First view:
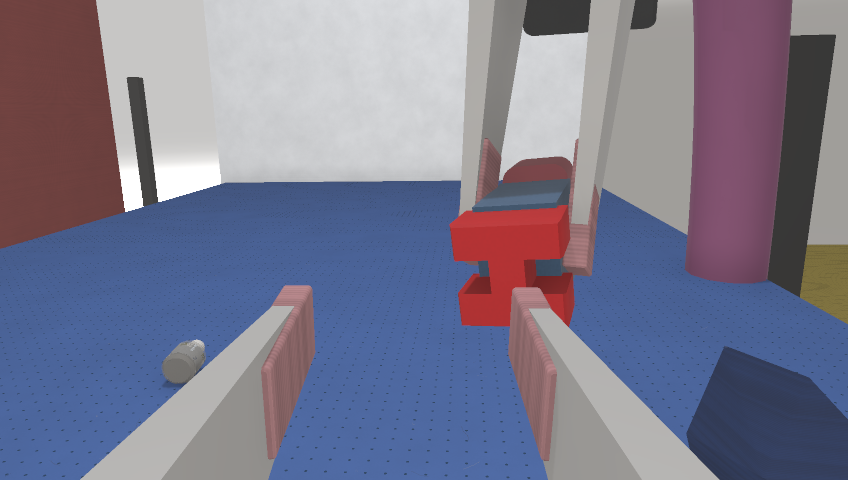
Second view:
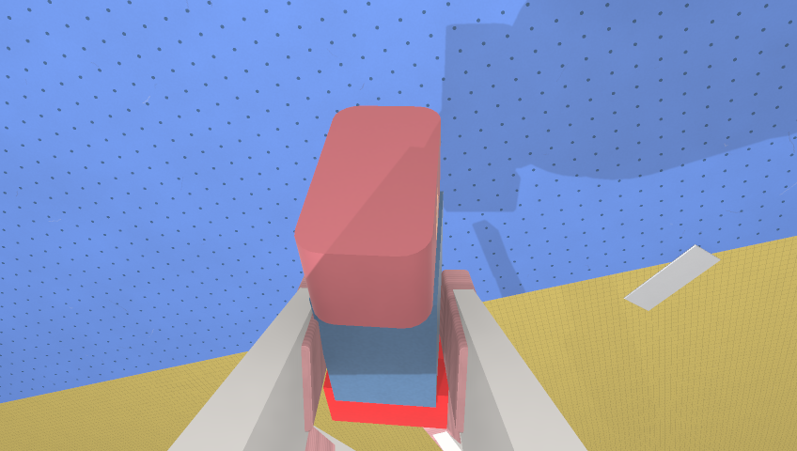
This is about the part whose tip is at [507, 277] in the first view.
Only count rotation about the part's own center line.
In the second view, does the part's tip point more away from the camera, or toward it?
away
